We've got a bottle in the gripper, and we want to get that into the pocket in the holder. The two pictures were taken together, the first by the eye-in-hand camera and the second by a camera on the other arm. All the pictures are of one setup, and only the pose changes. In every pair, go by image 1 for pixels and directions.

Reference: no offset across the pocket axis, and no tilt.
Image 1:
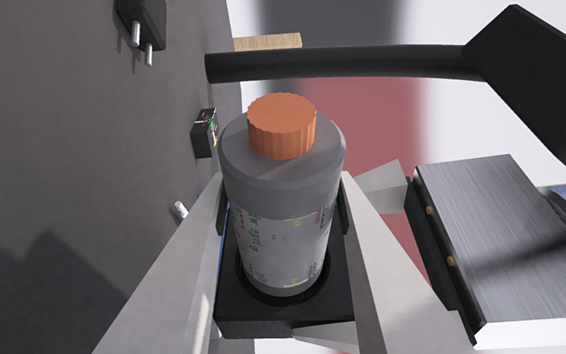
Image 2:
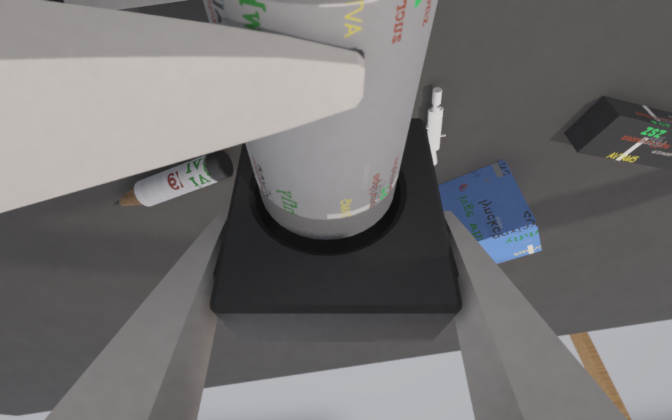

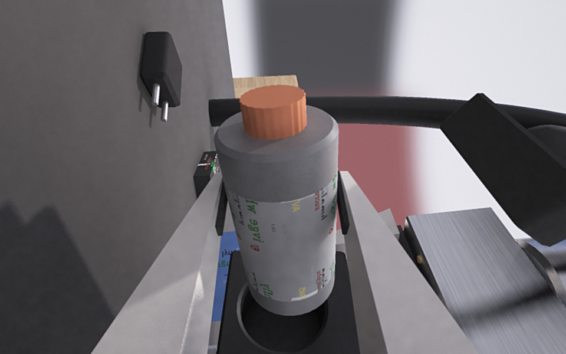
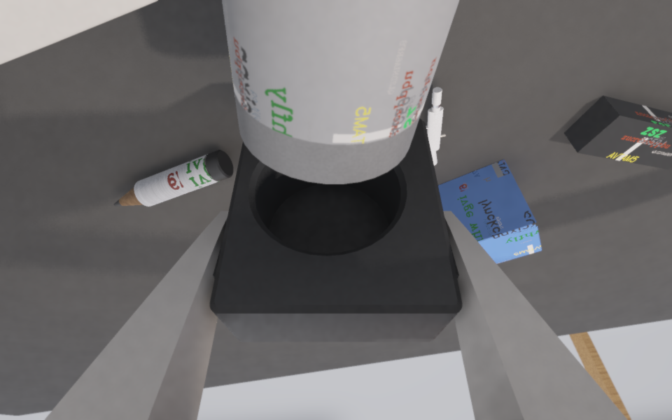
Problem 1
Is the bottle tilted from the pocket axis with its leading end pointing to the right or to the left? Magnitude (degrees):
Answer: 6° right
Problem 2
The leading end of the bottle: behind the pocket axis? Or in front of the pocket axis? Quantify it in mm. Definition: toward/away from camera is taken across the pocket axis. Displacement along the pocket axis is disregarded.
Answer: 0.6 mm behind
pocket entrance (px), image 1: (282, 303)

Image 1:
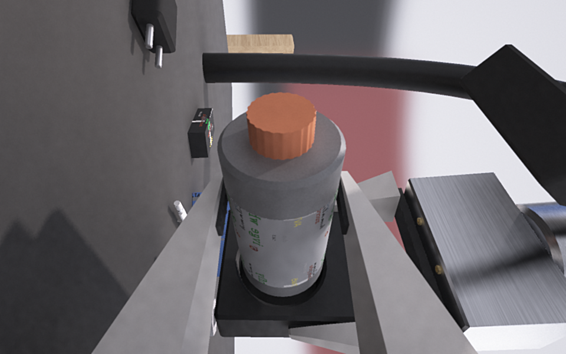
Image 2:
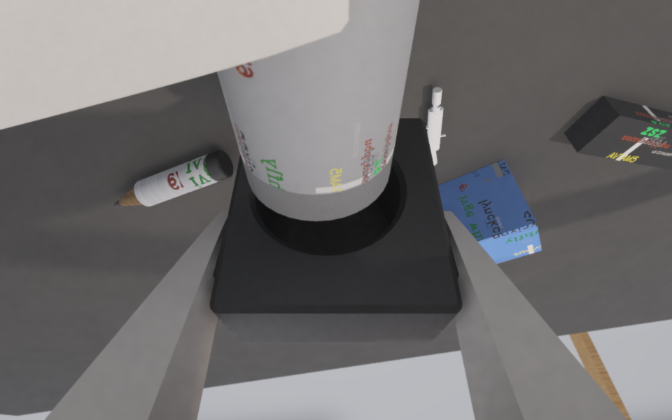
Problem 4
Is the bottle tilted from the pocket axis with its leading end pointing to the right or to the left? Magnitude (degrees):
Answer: 4° right
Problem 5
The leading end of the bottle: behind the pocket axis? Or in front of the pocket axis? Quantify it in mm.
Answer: 2.9 mm in front
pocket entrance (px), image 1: (281, 260)
